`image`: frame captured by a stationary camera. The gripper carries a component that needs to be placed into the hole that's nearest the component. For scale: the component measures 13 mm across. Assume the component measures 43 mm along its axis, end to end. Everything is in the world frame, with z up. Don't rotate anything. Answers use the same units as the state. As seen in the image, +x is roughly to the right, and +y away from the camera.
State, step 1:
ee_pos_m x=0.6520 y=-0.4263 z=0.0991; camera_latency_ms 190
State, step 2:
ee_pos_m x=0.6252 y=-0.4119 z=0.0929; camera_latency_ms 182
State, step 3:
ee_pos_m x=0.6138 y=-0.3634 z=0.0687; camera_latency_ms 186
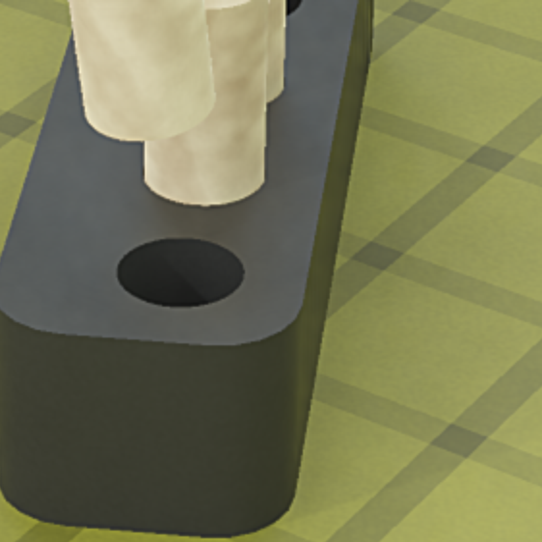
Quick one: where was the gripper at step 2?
x=0.6252 y=-0.4119 z=0.0929
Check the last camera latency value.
186 ms
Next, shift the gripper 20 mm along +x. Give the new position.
x=0.6338 y=-0.3634 z=0.0687
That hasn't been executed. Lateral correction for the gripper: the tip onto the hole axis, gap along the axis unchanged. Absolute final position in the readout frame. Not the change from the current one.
x=0.6167 y=-0.3607 z=0.0687
